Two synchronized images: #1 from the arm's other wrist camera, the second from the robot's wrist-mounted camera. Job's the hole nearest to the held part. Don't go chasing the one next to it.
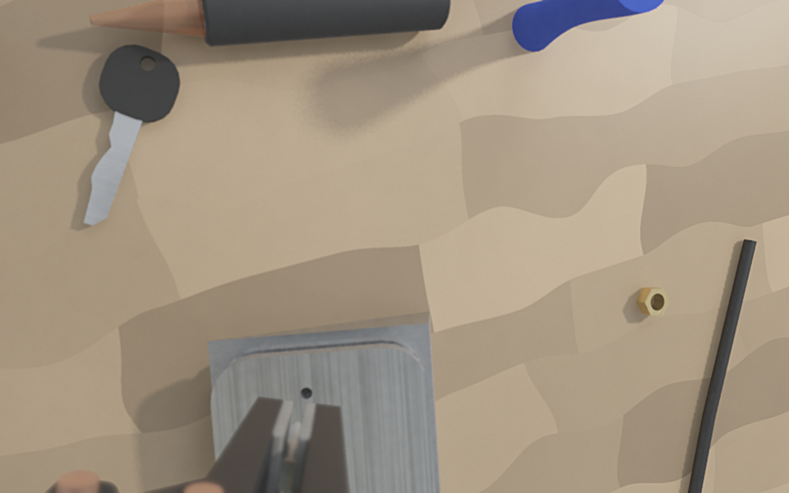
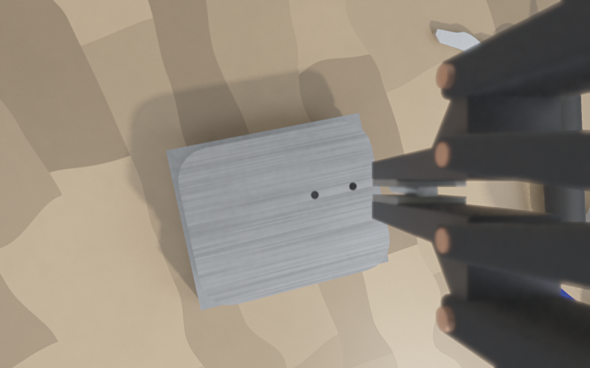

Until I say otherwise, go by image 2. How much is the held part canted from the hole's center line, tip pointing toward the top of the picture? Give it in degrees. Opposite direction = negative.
1

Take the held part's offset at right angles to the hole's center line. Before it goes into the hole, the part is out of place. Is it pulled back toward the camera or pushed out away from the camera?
Pushed out
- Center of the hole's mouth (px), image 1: (306, 393)
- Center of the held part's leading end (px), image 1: (298, 422)
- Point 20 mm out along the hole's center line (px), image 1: (300, 419)
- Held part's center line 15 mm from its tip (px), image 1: (292, 450)
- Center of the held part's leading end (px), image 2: (389, 188)
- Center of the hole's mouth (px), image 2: (352, 186)
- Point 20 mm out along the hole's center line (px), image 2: (371, 187)
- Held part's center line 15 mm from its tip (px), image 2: (409, 190)
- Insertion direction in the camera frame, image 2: [-0.19, 0.00, 0.98]
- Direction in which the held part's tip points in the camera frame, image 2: [-0.19, -0.01, 0.98]
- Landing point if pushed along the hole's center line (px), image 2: (359, 185)
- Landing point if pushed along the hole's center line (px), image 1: (307, 383)
